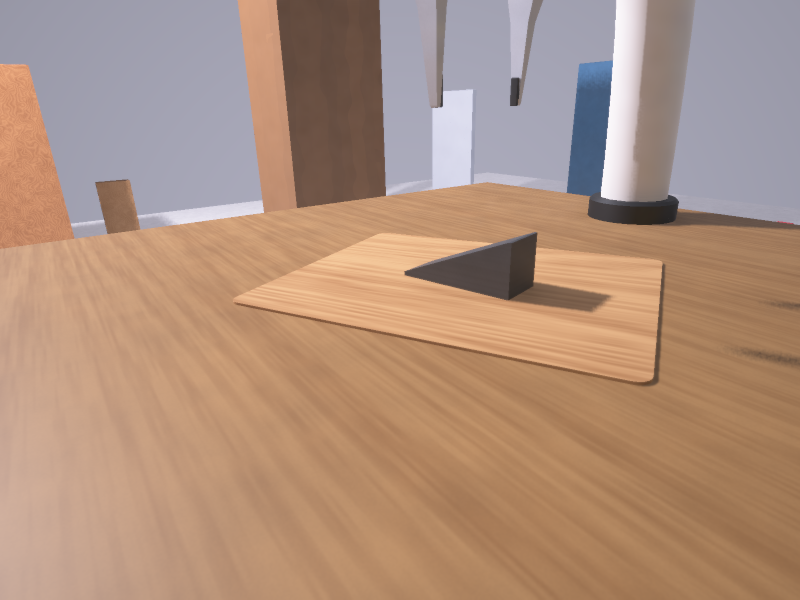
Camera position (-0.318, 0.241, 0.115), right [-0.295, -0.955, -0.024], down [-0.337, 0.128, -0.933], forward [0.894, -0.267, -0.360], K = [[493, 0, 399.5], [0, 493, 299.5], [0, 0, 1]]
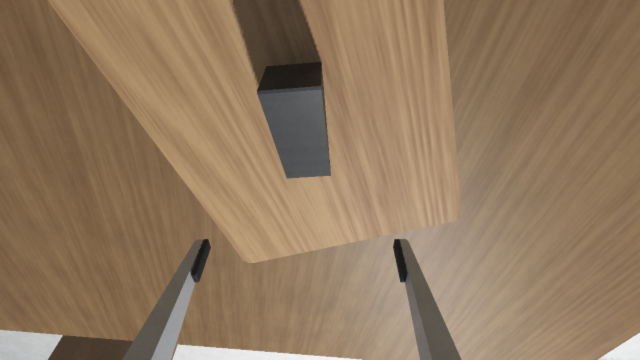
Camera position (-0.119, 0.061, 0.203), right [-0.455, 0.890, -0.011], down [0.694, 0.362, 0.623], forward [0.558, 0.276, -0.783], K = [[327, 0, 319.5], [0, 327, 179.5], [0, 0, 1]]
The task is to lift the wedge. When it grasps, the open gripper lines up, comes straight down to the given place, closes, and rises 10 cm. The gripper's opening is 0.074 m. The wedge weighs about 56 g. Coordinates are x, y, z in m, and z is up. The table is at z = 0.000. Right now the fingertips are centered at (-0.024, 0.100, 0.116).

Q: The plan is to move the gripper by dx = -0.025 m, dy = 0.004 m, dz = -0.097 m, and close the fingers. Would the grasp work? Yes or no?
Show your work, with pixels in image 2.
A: Open fingertips: (272, 95) and (396, 93)
Their height above the table: 0.019 m
Way in: a finger hits the wedge at (265, 103).
Answer: No

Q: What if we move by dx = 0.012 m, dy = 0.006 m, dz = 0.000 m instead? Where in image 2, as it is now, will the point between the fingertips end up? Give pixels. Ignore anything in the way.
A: (302, 263)

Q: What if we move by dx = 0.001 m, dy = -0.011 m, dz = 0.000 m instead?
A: (275, 235)
